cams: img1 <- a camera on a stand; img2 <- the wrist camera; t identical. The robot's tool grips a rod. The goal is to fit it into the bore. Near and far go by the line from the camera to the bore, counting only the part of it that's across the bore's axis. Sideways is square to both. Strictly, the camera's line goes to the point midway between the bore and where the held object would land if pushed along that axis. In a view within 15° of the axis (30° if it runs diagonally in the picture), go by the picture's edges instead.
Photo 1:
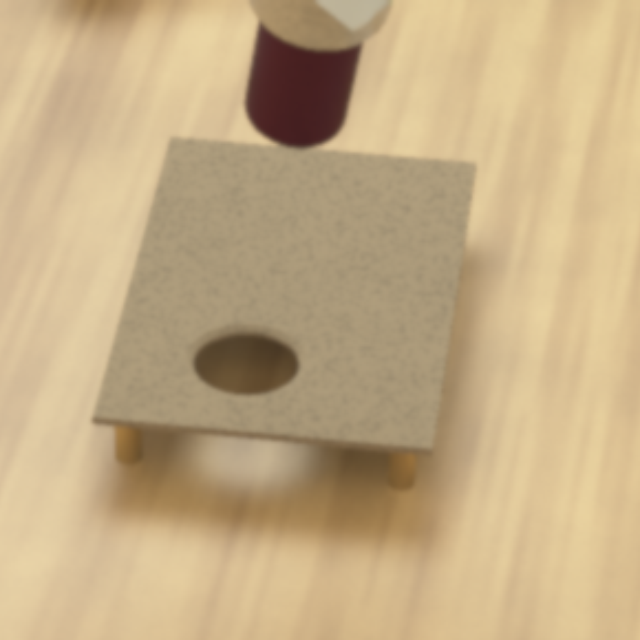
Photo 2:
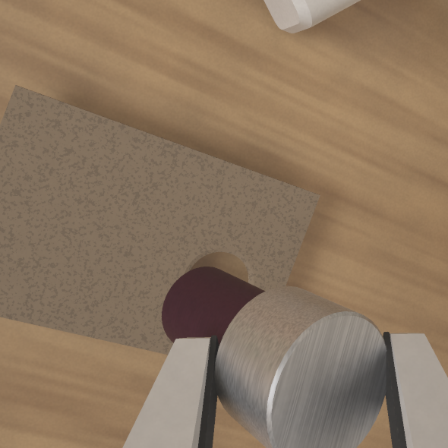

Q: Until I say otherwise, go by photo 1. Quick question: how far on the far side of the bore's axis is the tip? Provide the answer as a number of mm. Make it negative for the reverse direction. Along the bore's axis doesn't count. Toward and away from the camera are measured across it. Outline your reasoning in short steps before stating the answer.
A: Photo 1: tip at (294, 114), bore at (246, 359)
Photo 2: tip at (196, 304), bore at (218, 283)
Let g be the gap along the axis, d the offset away from photo 1's camera, and s the offset to the right in photo 1
s ≈ 7.5 mm
In photo 1 it looks 42.4 mm out along the axis: 0.81 g + 0.59 d = 42.4
In photo 2 it looks 1.9 mm out along the axis: 0.37 g - 0.58 d - 0.72 s = 1.9
Solving: g = 42.0 mm, d = 14.2 mm
Final answer: 14.2
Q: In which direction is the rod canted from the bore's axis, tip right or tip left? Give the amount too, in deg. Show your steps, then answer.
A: Tip at (294, 114)
20 mm back along its center line: (309, 37)
If it were straight, that would be at (296, 12)
The difference has a component of 13.2 px right
At about 5.9 px/mm, that's 13.2 / 5.9 = 2.2 mm
Its back end leans asin(2.2 / 20) = 6° that way, so its tip points left
Final answer: 6° left
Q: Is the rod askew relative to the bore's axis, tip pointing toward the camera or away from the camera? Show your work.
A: If it were straight, the rod would be seen about 58° from end-on
It's seen about 40° from end-on
Its back end leans 58 - 40 = 18° toward the camera, so its tip points away from the camera
Final answer: Away
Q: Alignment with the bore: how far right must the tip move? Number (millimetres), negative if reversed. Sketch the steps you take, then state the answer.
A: Tip at (294, 114), bore at (246, 359)
Gap along the axis ≈ 42.3 mm
Pushed straight in, it lands at (288, 315)
Its miss has a component of 41.3 px right
Scale that way ≈ 5.49 px/mm
Offset = 41.3 / 5.49 = 7.5 mm
Final answer: -7.5
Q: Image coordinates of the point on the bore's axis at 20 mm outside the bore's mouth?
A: (248, 267)
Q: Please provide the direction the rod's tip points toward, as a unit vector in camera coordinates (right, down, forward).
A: [-0.11, 0.45, 0.89]
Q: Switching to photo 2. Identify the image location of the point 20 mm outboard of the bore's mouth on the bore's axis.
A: (230, 308)
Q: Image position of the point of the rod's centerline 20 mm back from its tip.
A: (243, 334)
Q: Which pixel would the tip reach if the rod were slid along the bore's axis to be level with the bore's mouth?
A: (178, 251)
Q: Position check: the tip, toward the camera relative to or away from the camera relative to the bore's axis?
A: Toward
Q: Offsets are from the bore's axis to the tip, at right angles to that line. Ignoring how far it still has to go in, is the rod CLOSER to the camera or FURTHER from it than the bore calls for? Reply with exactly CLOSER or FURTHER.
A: CLOSER
